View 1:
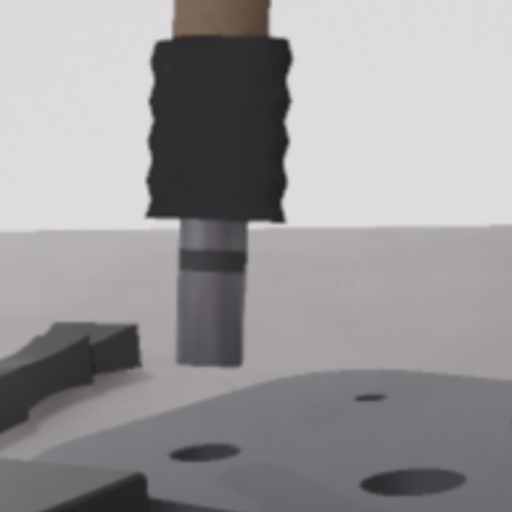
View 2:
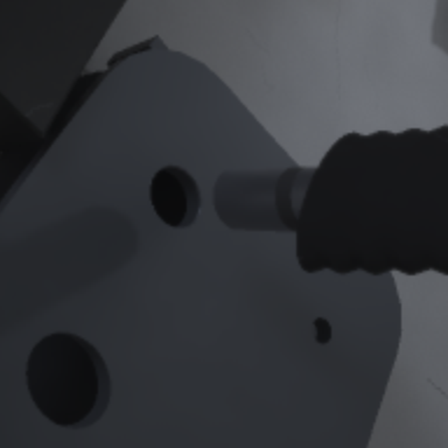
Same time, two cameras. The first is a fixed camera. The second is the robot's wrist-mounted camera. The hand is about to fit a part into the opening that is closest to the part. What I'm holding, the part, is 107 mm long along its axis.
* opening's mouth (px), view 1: (205, 452)
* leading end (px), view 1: (208, 365)
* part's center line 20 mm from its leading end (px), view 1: (214, 222)
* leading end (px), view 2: (233, 199)
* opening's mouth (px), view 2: (176, 197)
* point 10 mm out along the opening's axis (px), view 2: (210, 190)
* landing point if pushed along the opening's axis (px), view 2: (192, 206)
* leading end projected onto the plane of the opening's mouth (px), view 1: (215, 446)
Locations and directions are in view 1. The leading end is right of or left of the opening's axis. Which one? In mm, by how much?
1.6 mm right
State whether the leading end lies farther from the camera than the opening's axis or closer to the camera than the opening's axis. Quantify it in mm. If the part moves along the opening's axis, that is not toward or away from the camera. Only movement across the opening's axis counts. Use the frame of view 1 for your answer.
3.0 mm farther
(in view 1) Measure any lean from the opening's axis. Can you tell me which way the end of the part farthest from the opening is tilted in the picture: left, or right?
Right
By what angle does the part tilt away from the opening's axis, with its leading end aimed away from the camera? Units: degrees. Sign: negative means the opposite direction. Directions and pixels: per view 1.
-9
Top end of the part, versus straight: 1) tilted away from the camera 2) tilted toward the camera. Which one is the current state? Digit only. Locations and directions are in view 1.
1
